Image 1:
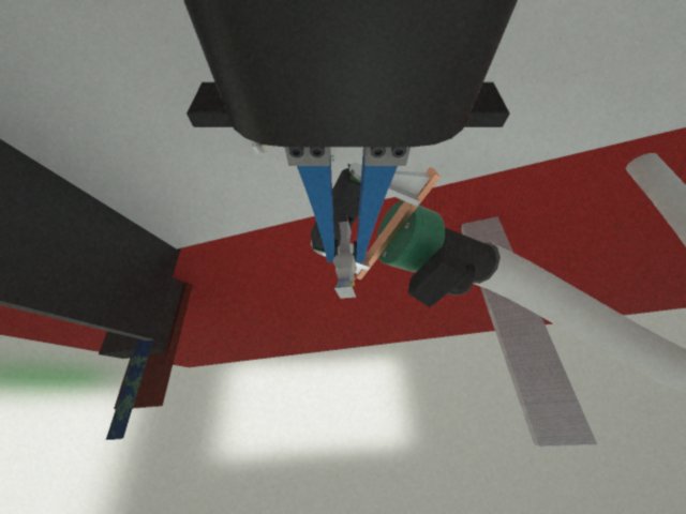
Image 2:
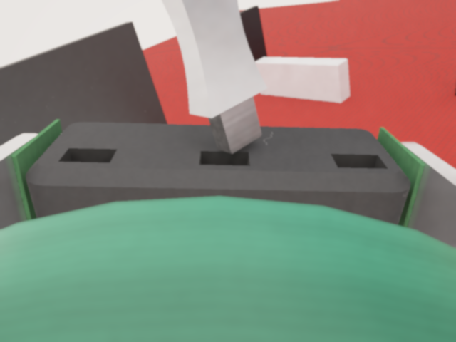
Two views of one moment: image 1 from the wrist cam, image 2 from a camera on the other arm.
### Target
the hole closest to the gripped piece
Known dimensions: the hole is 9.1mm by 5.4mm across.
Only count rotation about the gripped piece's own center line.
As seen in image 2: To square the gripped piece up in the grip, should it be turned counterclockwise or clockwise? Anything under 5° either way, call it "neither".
clockwise

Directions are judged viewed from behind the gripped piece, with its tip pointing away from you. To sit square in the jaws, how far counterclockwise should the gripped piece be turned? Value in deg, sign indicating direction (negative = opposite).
-11.7
